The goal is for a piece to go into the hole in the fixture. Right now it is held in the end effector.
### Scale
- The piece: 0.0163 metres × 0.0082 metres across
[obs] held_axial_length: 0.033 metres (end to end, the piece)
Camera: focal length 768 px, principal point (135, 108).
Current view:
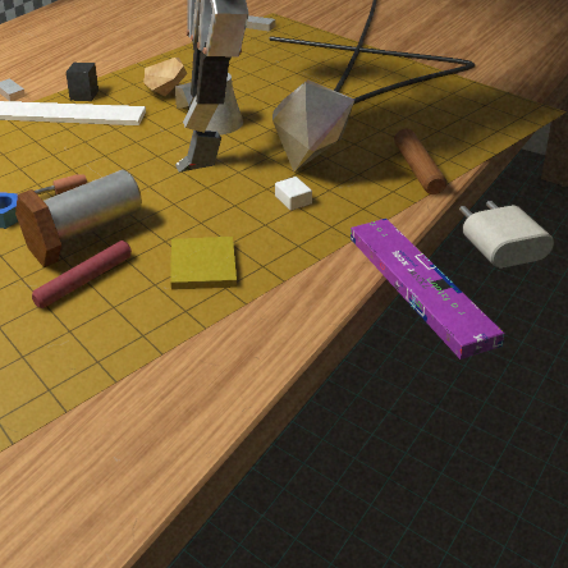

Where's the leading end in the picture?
(193, 127)
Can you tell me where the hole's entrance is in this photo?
(207, 133)
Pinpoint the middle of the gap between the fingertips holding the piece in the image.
(206, 99)
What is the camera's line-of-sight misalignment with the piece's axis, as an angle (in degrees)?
64
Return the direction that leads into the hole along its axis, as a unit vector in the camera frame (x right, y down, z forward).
[-0.19, 0.90, 0.40]
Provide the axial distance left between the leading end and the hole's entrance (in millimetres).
5.2
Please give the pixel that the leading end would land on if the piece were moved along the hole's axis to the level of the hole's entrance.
(192, 133)
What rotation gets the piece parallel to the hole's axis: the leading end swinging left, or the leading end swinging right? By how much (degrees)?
11° right
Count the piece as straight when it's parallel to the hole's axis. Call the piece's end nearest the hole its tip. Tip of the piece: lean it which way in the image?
Right
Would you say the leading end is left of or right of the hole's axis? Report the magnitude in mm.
11.7 mm left
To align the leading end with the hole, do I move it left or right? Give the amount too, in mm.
11.7 mm right
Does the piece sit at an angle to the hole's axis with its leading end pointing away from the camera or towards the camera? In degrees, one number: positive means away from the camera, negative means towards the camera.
+3
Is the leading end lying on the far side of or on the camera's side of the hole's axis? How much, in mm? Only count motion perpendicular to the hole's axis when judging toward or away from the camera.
Hard to tell from this view: probably between 15.0 mm to the camera's side and 4.0 mm to the camera's side. I'd look again from closer, or from another side.
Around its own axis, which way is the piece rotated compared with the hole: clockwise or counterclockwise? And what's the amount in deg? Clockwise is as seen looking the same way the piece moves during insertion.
Can't tell exactly from this view: somewhere between 26° clockwise and 3° counterclockwise. A closer look or another angle would help.
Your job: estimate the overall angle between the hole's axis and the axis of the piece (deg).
11
